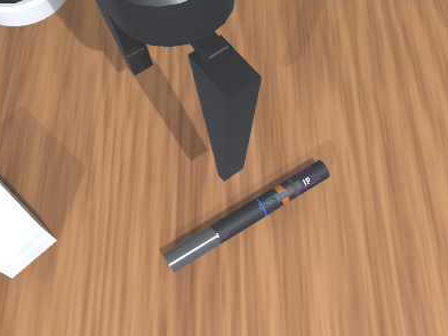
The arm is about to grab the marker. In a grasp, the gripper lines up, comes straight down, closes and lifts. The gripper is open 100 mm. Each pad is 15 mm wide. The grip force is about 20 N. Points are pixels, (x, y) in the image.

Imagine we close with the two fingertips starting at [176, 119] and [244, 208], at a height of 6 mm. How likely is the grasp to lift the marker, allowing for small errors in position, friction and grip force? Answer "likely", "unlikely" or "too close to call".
unlikely
